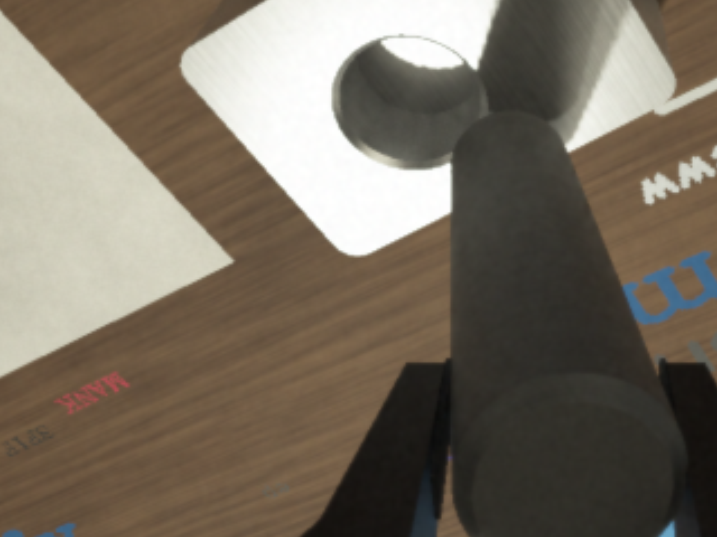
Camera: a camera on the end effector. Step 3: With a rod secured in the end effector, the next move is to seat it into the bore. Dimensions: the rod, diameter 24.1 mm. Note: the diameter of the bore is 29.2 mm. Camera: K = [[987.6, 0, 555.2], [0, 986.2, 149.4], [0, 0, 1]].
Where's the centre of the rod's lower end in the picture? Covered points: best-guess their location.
(509, 165)

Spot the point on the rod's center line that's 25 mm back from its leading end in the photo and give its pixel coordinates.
(517, 207)

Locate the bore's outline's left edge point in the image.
(337, 94)

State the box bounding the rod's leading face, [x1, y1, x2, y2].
[460, 118, 558, 211]

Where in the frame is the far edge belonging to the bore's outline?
(401, 164)

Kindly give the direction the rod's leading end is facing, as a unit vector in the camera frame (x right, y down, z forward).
[-0.10, -0.29, 0.95]

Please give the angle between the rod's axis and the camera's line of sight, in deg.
17.8 degrees

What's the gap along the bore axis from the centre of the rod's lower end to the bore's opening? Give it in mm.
8.1 mm

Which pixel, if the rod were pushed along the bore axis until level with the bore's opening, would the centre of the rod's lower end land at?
(511, 144)

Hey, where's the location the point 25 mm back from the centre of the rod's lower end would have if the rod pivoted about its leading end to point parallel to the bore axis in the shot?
(504, 240)

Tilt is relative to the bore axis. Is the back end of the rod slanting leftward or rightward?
It slants rightward.

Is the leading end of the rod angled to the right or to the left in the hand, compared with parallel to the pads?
left

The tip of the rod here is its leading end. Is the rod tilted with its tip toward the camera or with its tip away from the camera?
It's tilted 16.1° with its tip away from the camera.

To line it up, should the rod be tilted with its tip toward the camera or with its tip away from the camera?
Tilt it 16.1° with its tip toward the camera.

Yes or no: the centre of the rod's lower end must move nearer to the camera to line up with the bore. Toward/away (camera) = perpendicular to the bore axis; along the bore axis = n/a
yes

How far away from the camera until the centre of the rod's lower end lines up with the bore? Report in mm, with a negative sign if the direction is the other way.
-5.4
